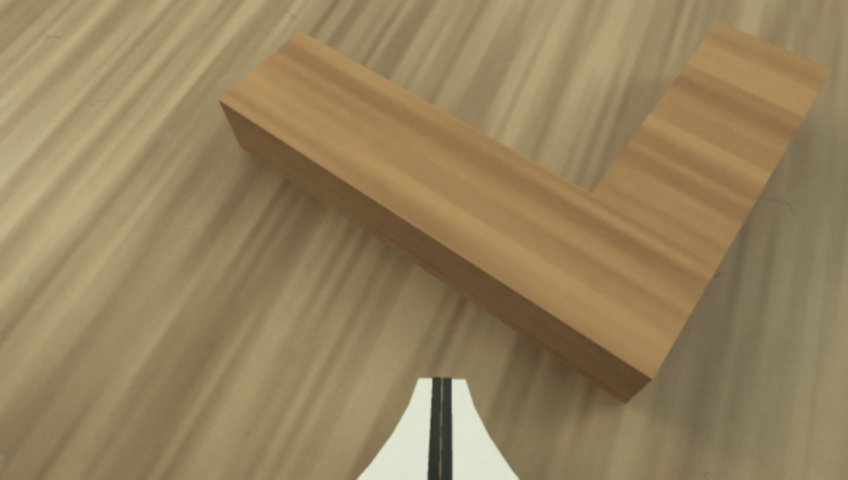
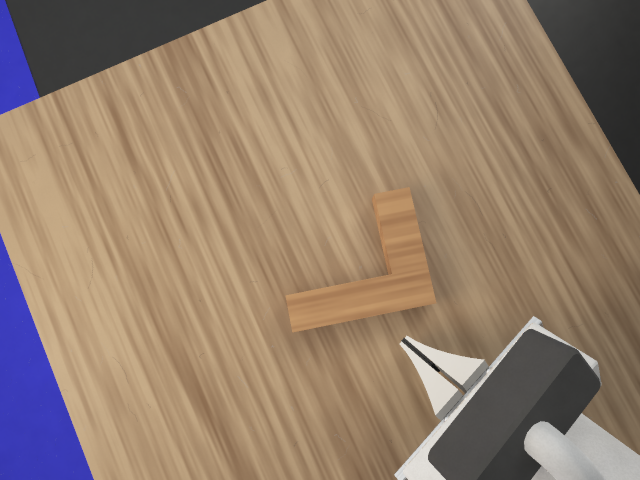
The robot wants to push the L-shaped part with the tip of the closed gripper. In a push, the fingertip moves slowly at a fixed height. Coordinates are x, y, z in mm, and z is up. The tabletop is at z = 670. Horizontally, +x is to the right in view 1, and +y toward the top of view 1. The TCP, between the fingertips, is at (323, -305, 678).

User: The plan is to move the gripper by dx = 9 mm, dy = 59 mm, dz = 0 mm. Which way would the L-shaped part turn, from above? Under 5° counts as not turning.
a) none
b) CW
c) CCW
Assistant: b
